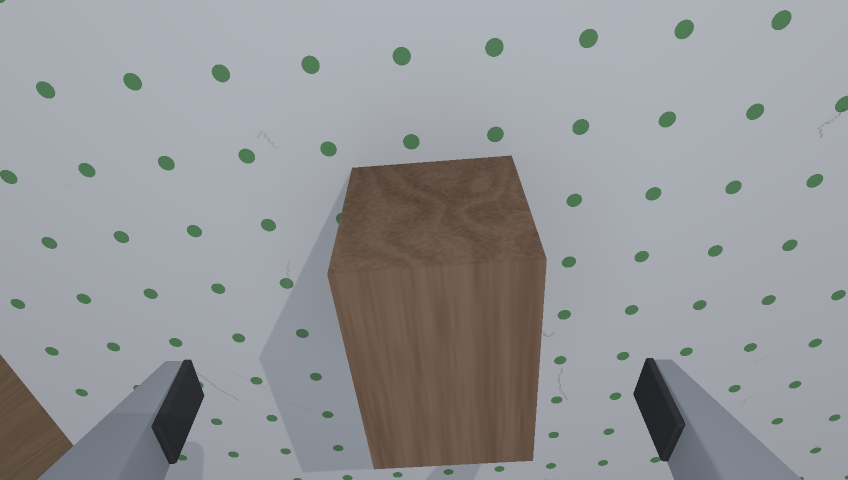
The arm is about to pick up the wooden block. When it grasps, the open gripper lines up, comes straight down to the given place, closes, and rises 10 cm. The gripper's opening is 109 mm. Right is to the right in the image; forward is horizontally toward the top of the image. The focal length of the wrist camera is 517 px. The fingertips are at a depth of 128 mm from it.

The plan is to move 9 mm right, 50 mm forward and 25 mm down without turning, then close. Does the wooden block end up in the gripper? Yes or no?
No
